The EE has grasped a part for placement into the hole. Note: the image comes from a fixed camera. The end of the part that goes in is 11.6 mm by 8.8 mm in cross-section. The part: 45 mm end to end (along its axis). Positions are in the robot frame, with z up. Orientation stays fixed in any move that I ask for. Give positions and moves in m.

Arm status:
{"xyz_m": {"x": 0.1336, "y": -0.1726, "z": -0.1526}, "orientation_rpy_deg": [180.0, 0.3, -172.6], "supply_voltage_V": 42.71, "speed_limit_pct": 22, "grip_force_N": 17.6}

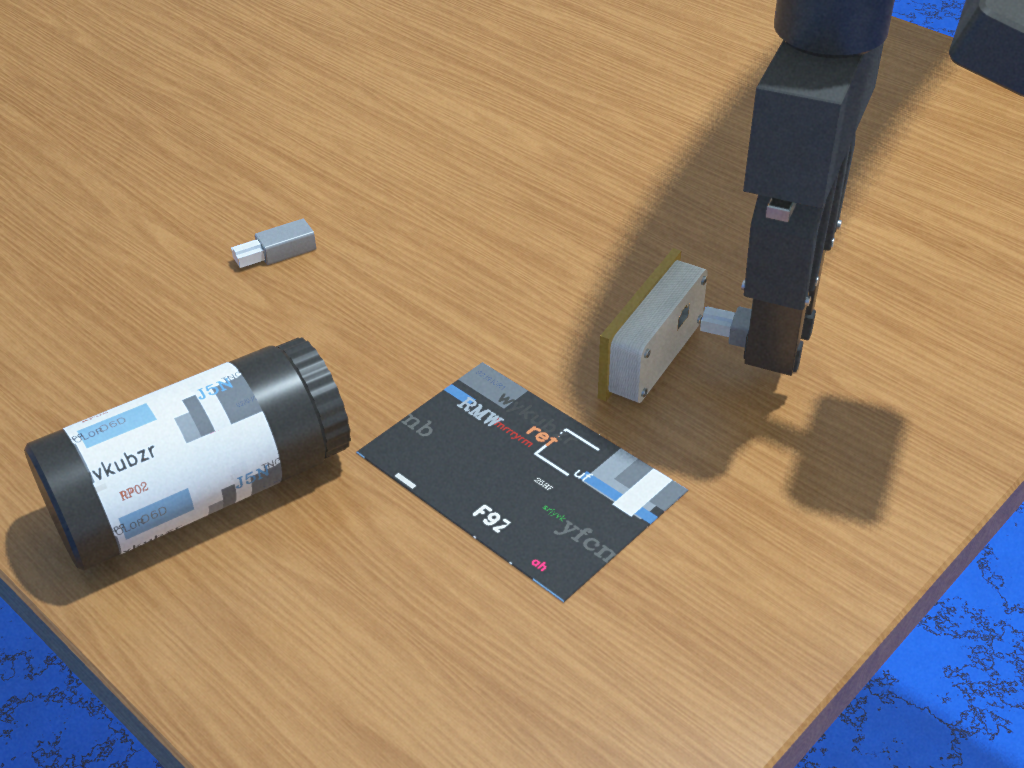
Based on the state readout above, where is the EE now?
{"x": 0.1336, "y": -0.1726, "z": -0.1526}
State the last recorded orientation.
[180.0, 0.3, -172.6]
